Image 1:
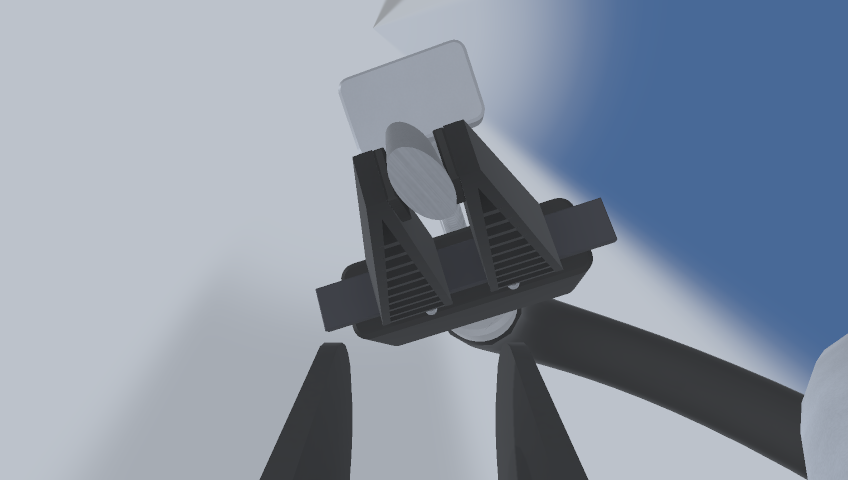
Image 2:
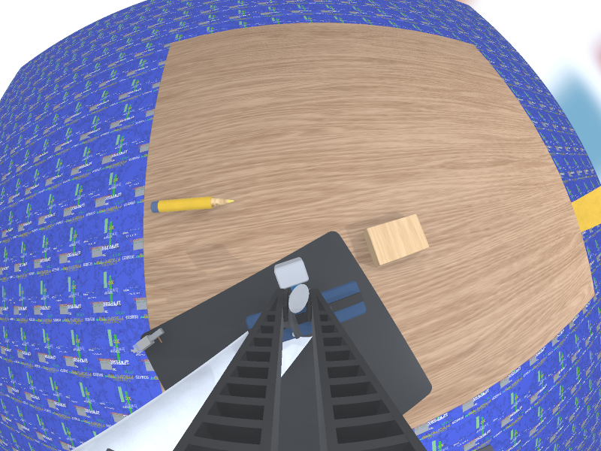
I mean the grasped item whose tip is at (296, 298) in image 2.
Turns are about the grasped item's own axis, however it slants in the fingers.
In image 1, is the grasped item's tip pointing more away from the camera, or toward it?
toward

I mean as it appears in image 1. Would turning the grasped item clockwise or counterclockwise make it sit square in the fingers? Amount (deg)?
clockwise, 22.3°

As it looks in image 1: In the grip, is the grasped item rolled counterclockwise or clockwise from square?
counterclockwise
